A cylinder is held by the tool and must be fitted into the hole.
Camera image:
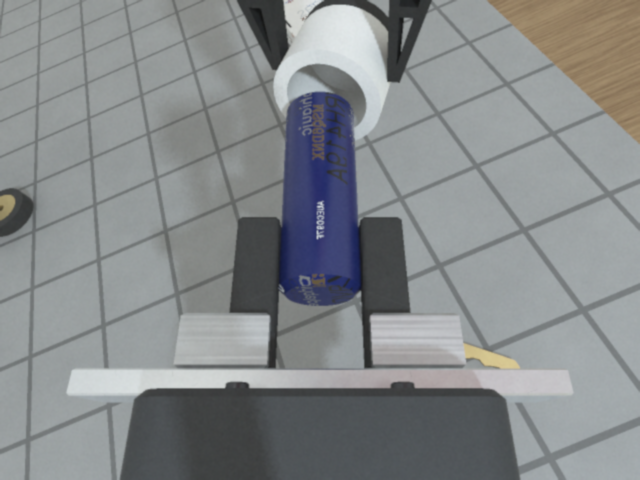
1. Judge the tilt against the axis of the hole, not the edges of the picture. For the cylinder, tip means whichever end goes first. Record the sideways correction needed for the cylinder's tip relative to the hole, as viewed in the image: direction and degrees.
Right, 18°
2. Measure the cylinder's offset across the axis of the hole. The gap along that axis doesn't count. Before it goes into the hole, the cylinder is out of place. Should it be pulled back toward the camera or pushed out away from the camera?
Pulled back
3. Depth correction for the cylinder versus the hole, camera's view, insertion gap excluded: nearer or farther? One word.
nearer
